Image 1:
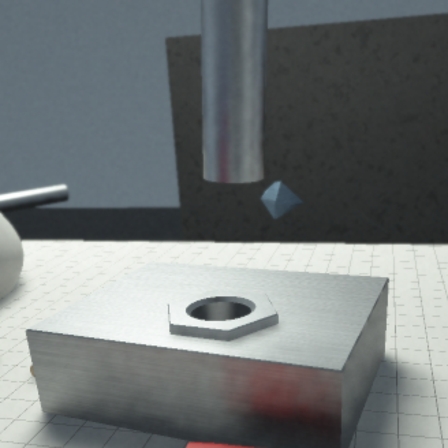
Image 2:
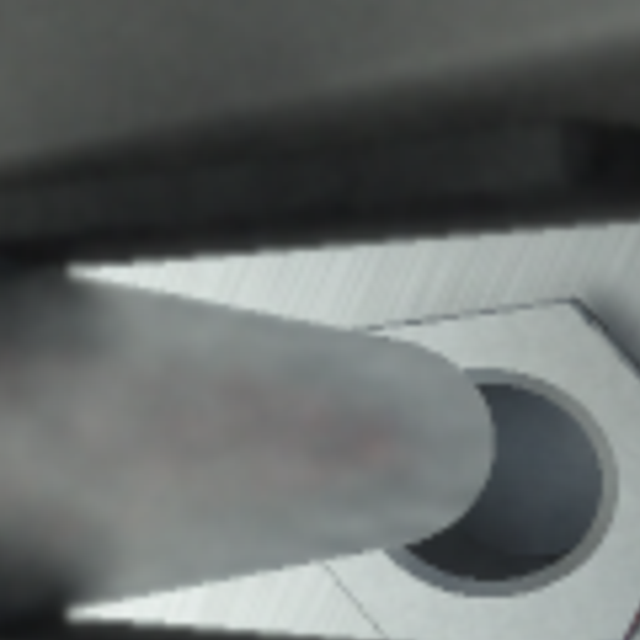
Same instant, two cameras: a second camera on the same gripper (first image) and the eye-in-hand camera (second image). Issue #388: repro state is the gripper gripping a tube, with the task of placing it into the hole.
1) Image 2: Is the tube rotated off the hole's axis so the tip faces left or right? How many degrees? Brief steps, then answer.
Tip at [373, 442]
50 mm back along its center line: [188, 442]
If it were straight, that would be at [159, 494]
The difference has a component of 26.9 px right
At about 20.1 px/mm, that's 26.9 / 20.1 = 1.3 mm
Its tail end leans asin(1.3 / 50) = 1° that way, so its tip points left
Final answer: 1° left

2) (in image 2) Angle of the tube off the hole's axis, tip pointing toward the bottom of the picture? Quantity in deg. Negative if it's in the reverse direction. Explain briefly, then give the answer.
Tip at [373, 442]
50 mm back along its center line: [188, 442]
If it were straight, that would be at [159, 494]
The difference has a component of 53.0 px toward the top of the picture
At about 19.01 px/mm, that's 53.0 / 19.01 = 2.8 mm
Its tail end leans asin(2.8 / 50) = 3° that way, so its tip points toward the bottom of the picture
Final answer: +3

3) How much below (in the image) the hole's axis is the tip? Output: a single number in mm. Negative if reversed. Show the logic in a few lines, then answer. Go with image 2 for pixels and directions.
Tip at [373, 442], hole at [482, 483]
Gap along the axis ≈ 33.4 mm
Pushed straight in, it lands at [465, 420]
Its miss has a component of 62.2 px toward the top of the picture
Scale that way ≈ 12.22 px/mm
Offset = 62.2 / 12.22 = 5.1 mm
Final answer: -5.1
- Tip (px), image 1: [233, 177]
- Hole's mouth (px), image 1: [220, 307]
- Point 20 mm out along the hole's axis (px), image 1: [215, 233]
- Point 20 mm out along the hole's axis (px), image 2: [432, 501]
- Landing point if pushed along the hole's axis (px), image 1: [239, 305]
